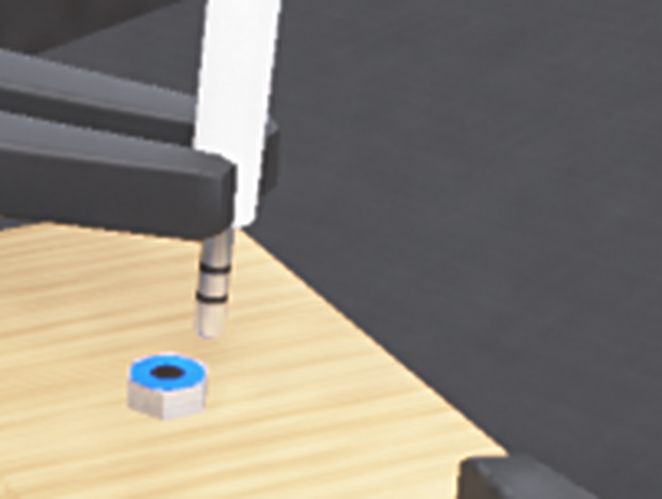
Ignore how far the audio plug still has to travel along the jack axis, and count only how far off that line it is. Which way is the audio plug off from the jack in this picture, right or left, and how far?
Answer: Right, 4.3 mm
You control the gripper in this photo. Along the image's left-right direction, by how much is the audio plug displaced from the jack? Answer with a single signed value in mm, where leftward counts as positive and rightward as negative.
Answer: -4.3 mm
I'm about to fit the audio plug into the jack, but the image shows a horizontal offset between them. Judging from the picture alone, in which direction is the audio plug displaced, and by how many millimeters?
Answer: Right, 4.3 mm.
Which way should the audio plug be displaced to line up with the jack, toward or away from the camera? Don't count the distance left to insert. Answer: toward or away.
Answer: away
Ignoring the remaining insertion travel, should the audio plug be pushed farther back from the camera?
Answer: Yes.
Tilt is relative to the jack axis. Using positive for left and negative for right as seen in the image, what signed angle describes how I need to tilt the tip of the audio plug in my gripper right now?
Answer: -4°
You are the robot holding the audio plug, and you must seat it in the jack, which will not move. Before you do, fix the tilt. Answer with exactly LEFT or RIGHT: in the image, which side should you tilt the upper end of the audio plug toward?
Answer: LEFT
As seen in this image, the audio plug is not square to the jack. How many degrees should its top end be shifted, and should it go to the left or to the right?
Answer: 4 degrees, to the left
